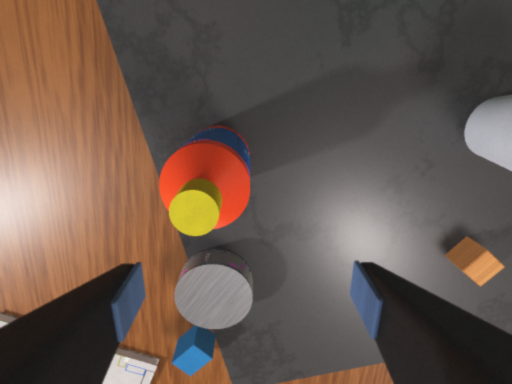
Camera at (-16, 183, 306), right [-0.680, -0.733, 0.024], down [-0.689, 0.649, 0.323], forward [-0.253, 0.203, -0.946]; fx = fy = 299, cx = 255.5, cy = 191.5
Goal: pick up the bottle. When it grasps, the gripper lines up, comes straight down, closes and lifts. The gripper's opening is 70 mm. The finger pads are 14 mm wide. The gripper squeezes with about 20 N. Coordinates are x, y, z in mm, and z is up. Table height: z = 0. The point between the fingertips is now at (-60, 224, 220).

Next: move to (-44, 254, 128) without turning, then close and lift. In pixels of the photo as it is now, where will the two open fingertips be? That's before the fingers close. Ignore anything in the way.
(142, 204) and (252, 204)

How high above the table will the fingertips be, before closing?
128 mm

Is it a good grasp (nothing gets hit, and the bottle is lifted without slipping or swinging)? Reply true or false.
true

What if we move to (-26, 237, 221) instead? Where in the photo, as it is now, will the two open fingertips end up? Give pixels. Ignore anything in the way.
(31, 239) and (256, 238)

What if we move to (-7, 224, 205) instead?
(38, 156) and (245, 157)
